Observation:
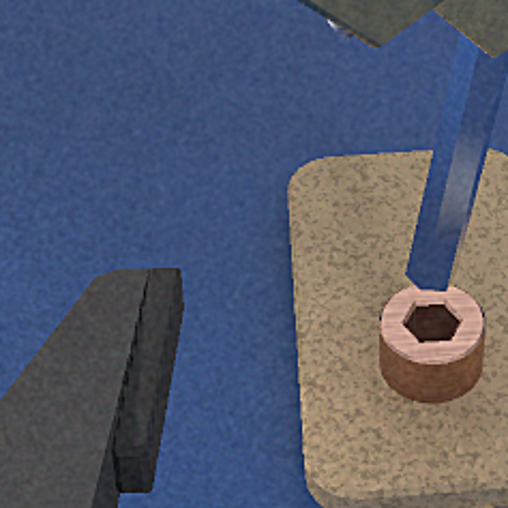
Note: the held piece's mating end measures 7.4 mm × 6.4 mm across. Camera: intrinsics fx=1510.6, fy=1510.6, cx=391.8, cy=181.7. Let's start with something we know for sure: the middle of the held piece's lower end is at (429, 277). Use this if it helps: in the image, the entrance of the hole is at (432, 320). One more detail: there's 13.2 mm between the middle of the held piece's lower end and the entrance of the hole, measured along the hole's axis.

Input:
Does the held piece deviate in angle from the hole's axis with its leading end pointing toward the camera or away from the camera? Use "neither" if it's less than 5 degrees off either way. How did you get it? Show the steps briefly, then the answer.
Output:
If it were straight, the held piece would be seen about 42° from end-on
It's seen about 49° from end-on
Its top leans 49 - 42 = 7° away from the camera, so its leading end points toward the camera
So: toward
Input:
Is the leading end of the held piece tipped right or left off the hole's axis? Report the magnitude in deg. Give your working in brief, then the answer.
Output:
Leading end at (429, 277)
30 mm back along its center line: (470, 107)
If it were straight, that would be at (433, 121)
The difference has a component of 36.8 px right
At about 7.74 px/mm, that's 36.8 / 7.74 = 4.8 mm
Its top leans asin(4.8 / 30) = 9° that way, so its leading end points left
So: left, 9 degrees
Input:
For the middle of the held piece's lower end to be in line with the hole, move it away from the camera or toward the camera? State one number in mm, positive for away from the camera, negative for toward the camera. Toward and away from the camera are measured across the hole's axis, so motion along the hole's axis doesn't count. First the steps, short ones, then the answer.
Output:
Leading end at (429, 277), hole at (432, 320)
Gap along the axis ≈ 13.2 mm
Pushed straight in, it lands at (428, 337)
Its miss has a component of 16.8 px toward the camera
Scale that way ≈ 5.16 px/mm
Offset = 16.8 / 5.16 = 3.3 mm
So: 3.3
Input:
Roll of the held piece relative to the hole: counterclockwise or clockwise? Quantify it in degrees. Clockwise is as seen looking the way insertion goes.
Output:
counterclockwise, 2 degrees
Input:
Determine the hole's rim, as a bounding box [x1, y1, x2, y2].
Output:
[406, 301, 458, 339]
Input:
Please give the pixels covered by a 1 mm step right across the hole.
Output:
6.7
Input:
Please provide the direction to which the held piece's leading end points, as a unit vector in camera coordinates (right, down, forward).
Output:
[-0.16, 0.78, 0.61]
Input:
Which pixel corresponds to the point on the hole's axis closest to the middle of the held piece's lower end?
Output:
(434, 260)
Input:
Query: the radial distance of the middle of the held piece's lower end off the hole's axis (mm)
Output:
3.3 mm
